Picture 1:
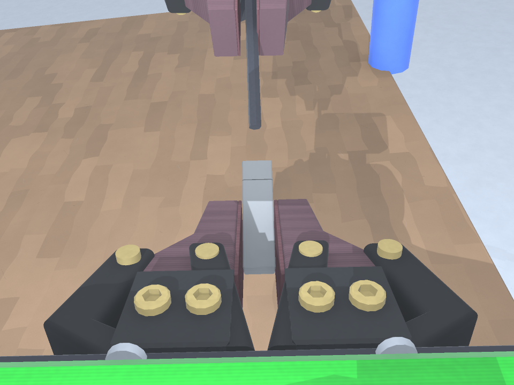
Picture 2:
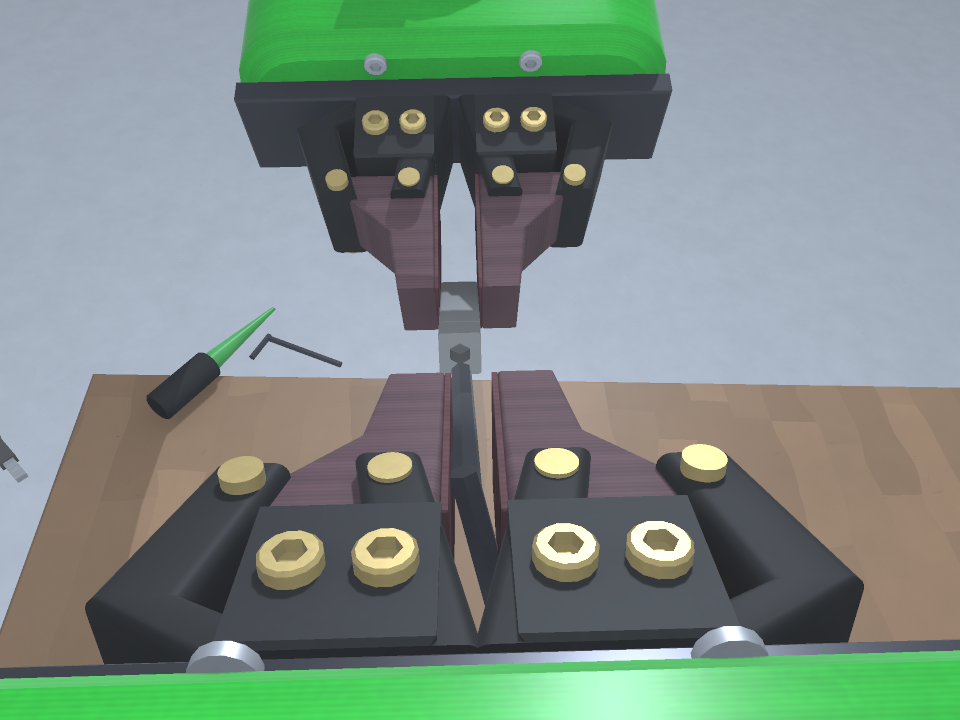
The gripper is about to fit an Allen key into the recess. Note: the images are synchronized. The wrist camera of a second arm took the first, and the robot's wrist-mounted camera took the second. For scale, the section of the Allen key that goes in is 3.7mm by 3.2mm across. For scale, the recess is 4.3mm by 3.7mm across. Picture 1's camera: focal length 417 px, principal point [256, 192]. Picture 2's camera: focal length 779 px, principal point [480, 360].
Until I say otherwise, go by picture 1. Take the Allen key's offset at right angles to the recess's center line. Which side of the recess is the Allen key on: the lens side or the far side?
the lens side
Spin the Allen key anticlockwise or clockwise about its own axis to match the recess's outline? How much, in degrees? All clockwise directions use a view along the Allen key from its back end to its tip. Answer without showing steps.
Clockwise, 12.4°
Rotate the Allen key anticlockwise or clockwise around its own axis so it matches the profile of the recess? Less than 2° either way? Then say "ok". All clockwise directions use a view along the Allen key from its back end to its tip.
Clockwise
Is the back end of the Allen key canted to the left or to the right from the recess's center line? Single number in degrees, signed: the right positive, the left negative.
-0.8
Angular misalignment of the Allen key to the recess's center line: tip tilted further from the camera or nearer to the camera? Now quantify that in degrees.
Further, 9.7°
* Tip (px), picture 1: [255, 127]
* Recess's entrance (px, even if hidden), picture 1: [257, 167]
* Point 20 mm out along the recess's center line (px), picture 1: [255, 106]
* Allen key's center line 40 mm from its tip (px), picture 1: [250, 3]
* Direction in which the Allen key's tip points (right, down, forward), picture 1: [0.03, 0.98, -0.22]
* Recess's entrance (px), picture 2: [460, 353]
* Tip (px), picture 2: [461, 371]
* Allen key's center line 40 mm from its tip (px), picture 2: [465, 462]
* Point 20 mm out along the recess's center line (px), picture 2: [460, 404]
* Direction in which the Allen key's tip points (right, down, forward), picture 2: [-0.04, -0.27, 0.96]
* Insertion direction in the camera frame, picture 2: [-0.03, -0.43, 0.90]
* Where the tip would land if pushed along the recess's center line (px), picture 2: [461, 344]
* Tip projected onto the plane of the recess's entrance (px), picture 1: [255, 164]
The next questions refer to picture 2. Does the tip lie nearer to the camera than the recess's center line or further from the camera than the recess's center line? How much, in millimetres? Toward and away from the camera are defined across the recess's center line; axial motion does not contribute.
Nearer, 1.9 mm
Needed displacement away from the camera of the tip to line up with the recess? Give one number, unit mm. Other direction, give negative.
1.9
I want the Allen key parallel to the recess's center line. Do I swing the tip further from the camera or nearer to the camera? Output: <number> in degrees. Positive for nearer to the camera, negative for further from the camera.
9.7
